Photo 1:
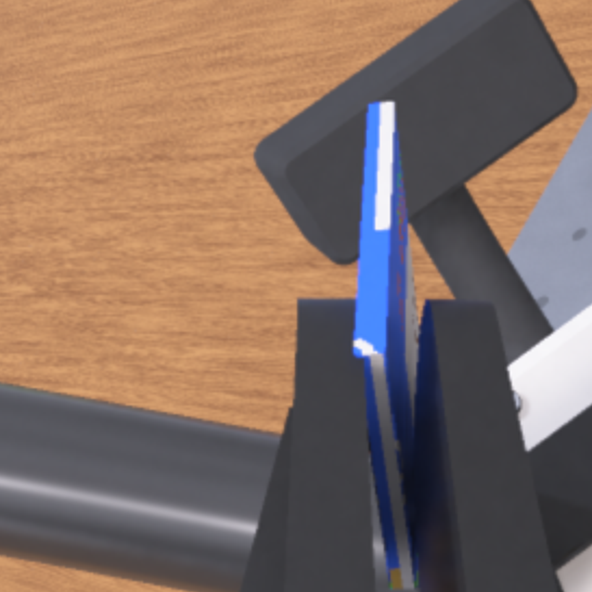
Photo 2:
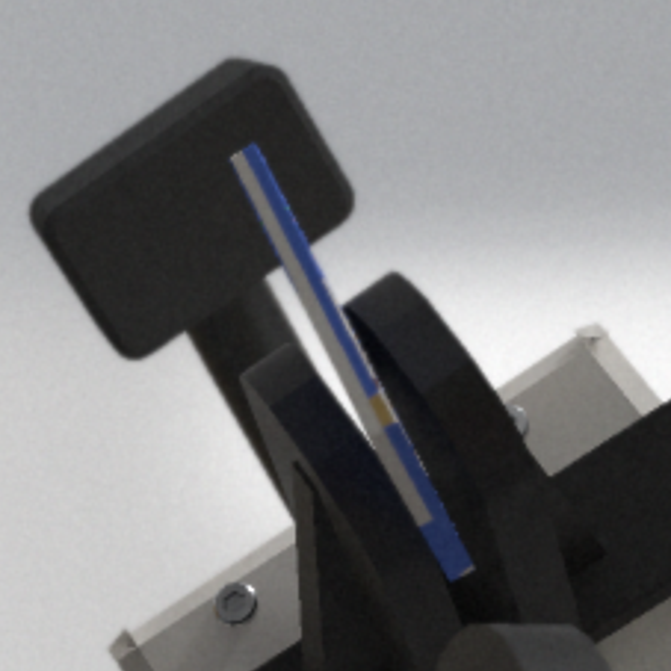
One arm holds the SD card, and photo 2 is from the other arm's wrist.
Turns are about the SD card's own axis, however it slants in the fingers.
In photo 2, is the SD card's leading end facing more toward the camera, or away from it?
toward
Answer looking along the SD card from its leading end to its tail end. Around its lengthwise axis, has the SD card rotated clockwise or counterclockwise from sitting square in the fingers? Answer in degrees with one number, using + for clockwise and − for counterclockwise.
8.6
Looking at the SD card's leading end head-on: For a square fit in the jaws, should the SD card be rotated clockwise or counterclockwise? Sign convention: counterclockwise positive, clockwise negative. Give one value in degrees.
8.6
